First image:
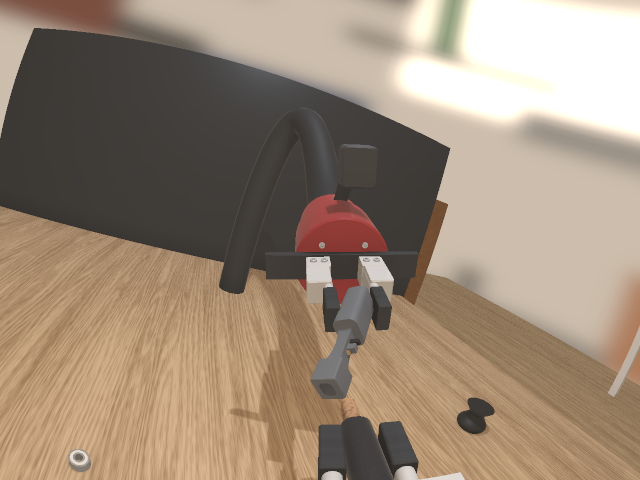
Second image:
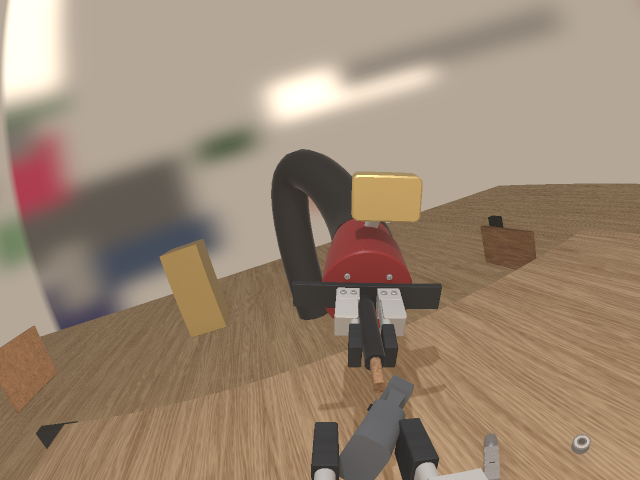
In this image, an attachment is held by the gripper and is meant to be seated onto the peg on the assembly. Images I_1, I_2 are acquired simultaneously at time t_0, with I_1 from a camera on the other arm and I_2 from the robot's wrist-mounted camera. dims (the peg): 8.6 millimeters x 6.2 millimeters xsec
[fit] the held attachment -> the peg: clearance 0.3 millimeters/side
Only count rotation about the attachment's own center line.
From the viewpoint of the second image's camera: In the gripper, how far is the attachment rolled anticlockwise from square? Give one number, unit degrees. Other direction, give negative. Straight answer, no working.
-26
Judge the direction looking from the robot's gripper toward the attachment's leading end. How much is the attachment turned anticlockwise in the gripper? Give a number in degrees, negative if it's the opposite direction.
-26
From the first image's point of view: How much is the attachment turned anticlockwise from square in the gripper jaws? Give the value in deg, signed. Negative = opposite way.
26
